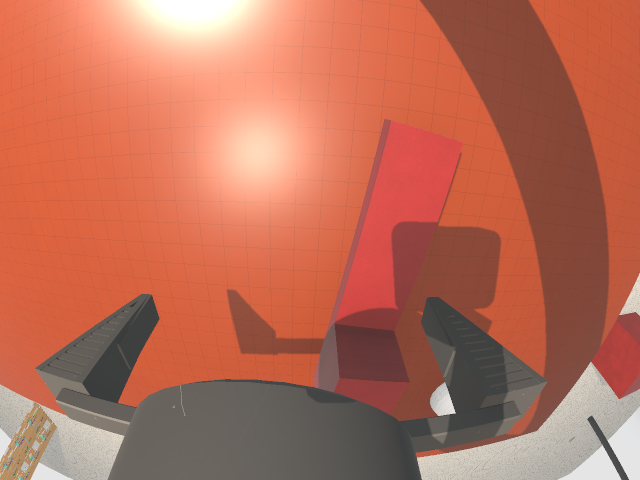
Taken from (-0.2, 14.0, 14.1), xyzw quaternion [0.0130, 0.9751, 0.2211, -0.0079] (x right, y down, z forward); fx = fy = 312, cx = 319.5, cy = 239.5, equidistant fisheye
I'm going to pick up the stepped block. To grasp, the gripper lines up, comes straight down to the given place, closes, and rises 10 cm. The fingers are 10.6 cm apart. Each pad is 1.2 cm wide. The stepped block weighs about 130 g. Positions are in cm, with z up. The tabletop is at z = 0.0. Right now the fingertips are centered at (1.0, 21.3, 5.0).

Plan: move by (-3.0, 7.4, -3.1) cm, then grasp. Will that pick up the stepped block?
Yes.

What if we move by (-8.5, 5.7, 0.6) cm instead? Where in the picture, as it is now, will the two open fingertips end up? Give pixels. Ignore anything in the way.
(363, 406) and (542, 377)

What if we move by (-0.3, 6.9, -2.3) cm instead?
(212, 375) and (395, 377)
